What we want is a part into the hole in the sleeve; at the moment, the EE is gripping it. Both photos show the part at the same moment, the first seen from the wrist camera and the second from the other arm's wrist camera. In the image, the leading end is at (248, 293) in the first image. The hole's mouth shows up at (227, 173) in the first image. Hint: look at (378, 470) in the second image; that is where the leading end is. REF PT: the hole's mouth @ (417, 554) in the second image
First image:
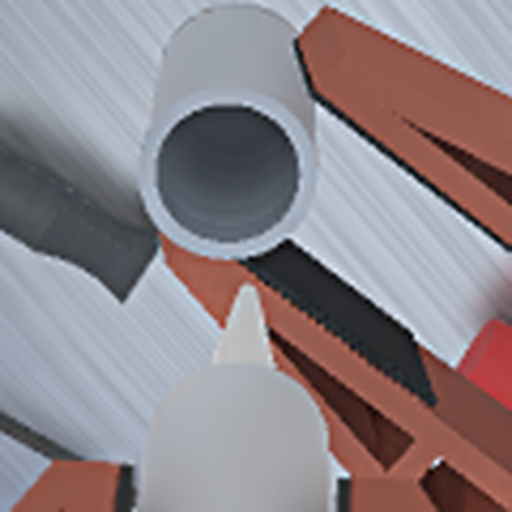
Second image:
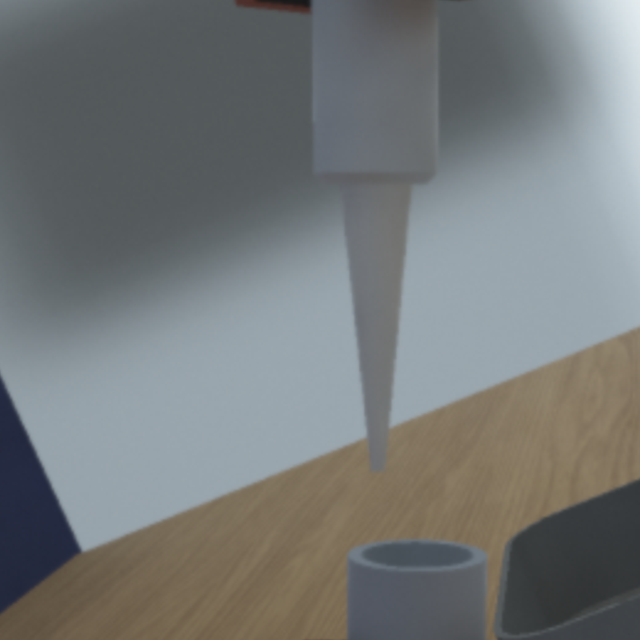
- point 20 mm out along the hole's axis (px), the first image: (219, 254)
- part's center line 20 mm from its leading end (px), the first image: (241, 396)
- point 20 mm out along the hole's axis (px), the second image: (419, 357)
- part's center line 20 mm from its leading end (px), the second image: (376, 263)
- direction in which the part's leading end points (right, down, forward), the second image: [0.00, 1.00, 0.09]
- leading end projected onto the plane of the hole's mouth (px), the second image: (377, 567)
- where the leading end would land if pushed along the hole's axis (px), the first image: (250, 253)
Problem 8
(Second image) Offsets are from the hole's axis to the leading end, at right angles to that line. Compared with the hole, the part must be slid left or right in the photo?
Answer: Right
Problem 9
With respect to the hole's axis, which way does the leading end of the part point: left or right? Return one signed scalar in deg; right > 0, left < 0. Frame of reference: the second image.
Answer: 1
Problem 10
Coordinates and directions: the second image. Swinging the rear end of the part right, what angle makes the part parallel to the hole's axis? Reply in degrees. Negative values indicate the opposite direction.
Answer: 1
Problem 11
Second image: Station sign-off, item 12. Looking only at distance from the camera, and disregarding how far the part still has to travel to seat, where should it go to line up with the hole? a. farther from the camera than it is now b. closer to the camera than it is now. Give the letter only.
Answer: a
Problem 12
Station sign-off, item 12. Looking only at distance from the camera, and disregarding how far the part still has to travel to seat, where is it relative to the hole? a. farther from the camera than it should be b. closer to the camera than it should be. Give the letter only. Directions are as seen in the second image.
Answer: b
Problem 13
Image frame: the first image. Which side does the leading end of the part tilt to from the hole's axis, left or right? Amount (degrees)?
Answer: 0°
